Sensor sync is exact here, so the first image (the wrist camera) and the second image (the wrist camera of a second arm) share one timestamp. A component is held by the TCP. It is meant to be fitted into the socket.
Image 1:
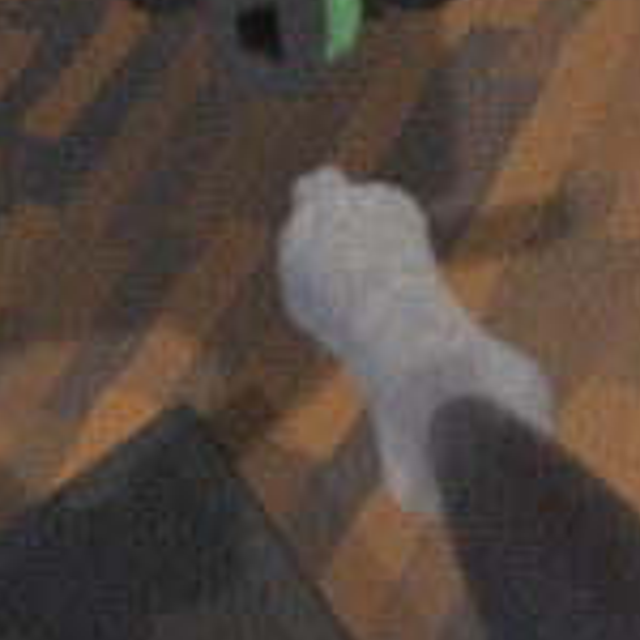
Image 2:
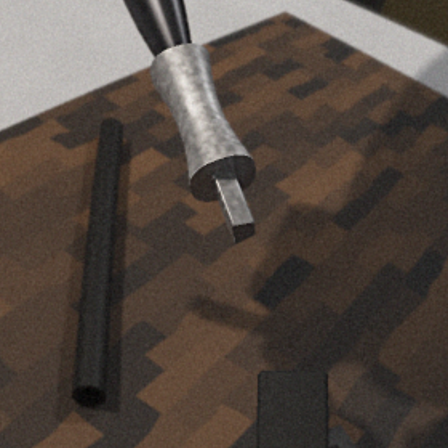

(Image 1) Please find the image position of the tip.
(317, 204)
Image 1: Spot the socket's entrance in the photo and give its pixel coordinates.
(259, 38)
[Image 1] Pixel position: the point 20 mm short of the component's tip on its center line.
(431, 382)
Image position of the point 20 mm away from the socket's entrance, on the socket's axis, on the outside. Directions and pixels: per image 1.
(211, 186)
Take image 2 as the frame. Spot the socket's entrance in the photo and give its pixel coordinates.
(292, 382)
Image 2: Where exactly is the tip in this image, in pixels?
(244, 232)
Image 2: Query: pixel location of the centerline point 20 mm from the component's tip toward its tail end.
(191, 97)
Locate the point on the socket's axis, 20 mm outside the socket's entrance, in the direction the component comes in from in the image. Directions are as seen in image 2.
(292, 207)
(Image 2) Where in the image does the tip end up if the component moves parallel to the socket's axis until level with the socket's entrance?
(239, 388)
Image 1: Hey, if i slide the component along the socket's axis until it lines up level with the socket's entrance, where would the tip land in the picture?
(347, 67)
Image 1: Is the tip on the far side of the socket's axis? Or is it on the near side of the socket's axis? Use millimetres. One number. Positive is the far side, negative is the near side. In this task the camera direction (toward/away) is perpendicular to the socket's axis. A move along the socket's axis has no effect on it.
0
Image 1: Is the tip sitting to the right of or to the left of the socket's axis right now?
right
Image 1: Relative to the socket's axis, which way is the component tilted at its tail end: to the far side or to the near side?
near side
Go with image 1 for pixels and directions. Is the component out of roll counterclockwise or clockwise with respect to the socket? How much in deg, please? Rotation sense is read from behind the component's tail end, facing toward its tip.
0°
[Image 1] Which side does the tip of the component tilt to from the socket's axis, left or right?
left
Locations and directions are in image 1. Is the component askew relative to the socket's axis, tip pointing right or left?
left
